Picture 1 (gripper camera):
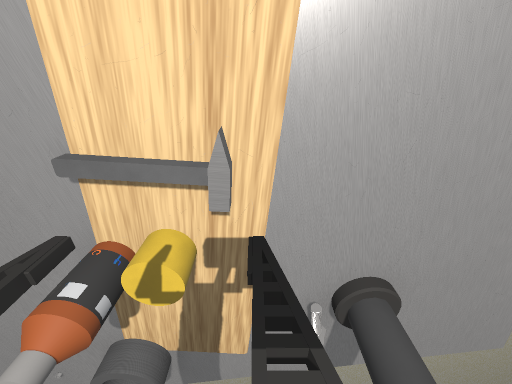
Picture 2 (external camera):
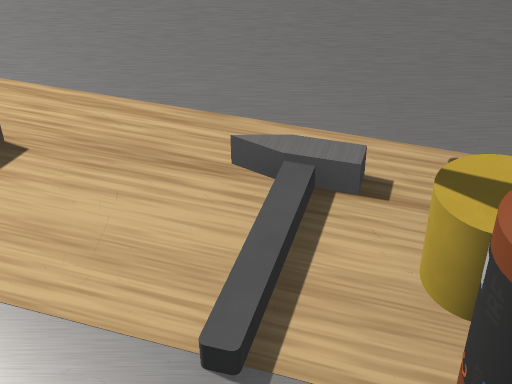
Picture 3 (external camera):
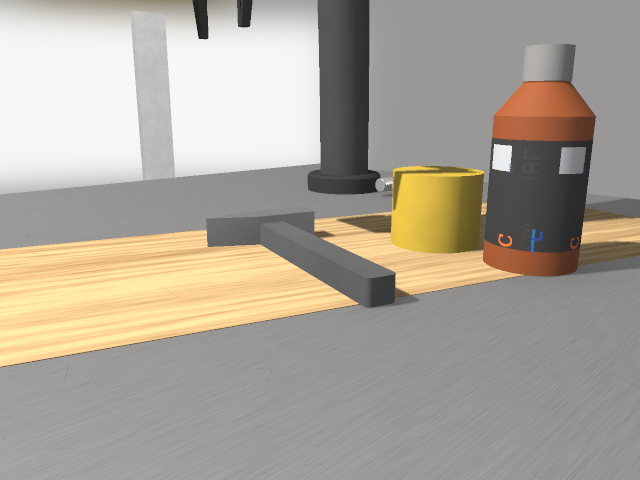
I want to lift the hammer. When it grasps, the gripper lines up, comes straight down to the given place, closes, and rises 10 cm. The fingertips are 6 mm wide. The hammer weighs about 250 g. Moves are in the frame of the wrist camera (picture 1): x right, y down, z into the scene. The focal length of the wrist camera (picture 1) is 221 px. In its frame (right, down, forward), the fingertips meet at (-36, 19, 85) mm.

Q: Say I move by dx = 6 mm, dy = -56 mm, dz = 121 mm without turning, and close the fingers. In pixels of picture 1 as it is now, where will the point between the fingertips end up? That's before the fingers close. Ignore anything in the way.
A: (223, 152)

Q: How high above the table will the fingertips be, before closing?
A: 14 mm

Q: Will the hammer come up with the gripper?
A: Yes.
